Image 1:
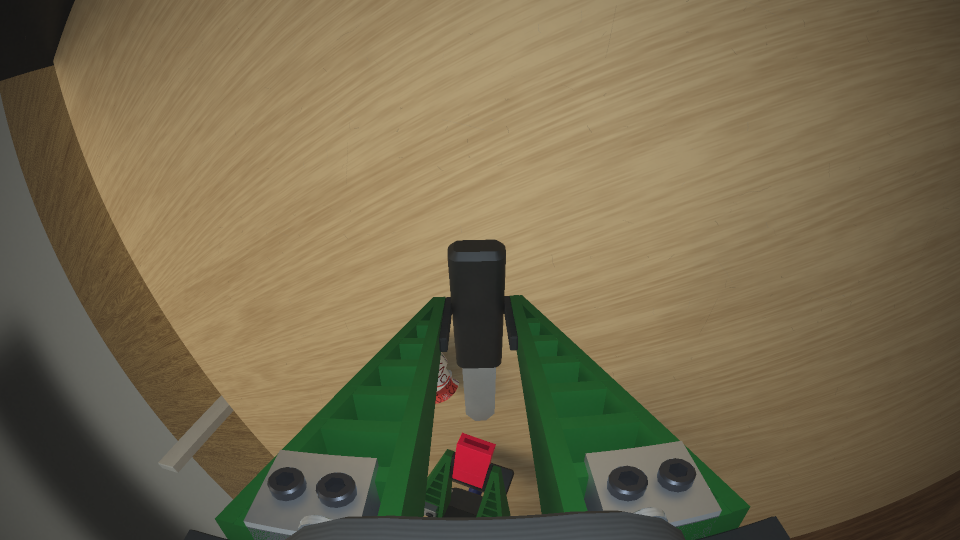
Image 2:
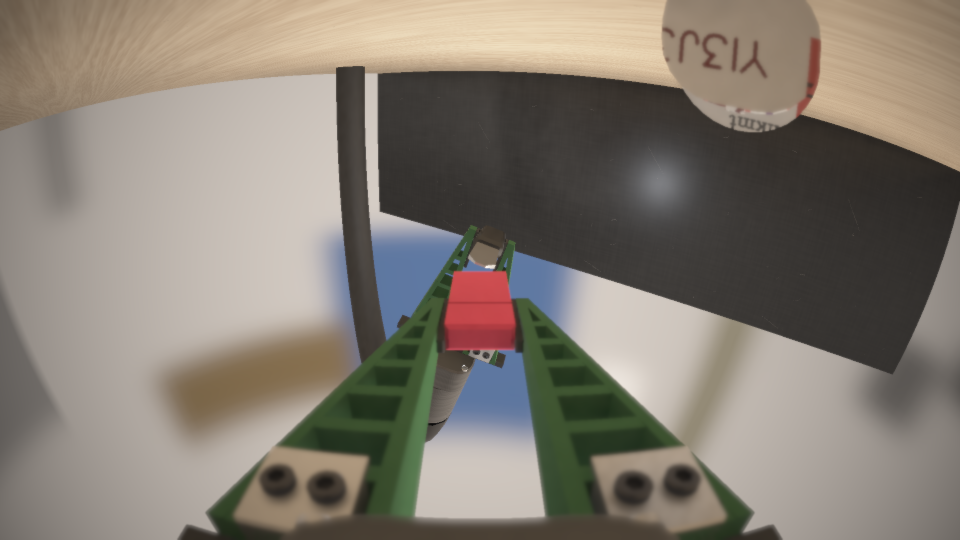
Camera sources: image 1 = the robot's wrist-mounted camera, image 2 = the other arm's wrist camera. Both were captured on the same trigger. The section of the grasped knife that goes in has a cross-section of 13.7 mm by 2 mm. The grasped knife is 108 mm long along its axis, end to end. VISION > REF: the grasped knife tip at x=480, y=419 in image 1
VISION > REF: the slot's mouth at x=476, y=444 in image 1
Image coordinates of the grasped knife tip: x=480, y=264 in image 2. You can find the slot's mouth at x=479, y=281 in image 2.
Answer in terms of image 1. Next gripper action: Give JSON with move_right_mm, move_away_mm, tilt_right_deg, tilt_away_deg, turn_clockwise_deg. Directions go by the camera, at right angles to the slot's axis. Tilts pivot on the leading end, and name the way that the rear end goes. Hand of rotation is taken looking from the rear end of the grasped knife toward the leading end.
{"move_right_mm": 0.6, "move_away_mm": 2.6, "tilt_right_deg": 6, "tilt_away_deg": 5, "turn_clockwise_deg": 20}
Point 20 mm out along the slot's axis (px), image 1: x=480, y=425
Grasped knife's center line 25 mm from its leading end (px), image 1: x=479, y=393
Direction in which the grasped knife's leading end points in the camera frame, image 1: [0.01, 0.75, 0.66]
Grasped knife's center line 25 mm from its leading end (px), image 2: x=484, y=255
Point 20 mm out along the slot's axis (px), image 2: x=479, y=265
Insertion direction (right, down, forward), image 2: [0.00, 0.32, -0.95]
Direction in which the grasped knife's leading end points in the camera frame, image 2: [-0.09, 0.22, -0.97]
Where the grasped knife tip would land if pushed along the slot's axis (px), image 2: x=480, y=287
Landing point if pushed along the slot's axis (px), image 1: x=474, y=447

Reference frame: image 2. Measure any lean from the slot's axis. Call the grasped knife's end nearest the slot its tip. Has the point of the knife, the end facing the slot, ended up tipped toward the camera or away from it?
Toward the camera
